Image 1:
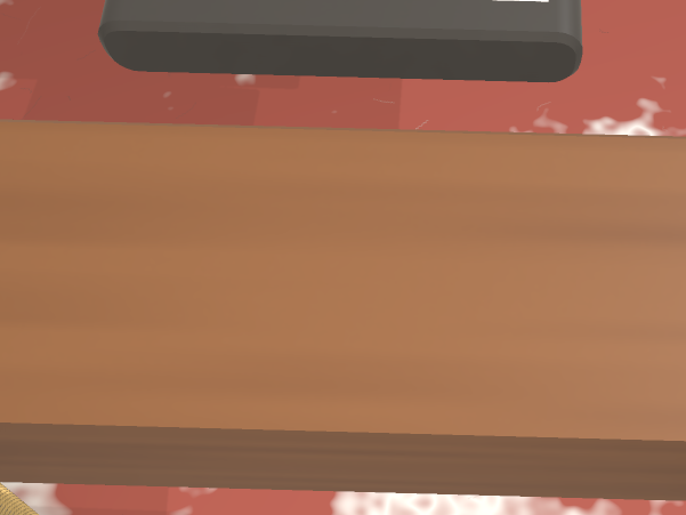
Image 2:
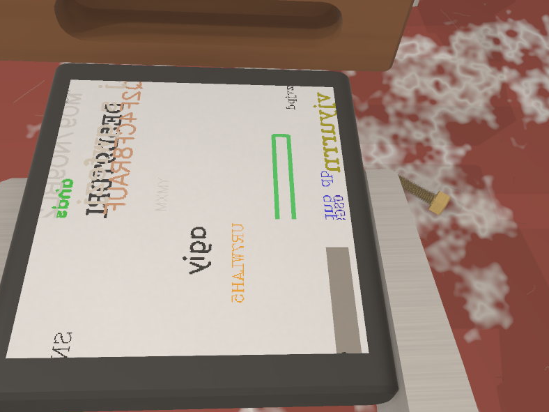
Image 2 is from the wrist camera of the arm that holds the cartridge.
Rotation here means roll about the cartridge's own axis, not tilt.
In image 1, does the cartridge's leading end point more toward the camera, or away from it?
Toward

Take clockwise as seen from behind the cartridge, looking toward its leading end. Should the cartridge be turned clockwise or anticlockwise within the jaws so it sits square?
Anticlockwise

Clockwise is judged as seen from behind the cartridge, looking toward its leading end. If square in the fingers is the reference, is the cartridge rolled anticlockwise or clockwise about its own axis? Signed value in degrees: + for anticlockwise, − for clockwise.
-4
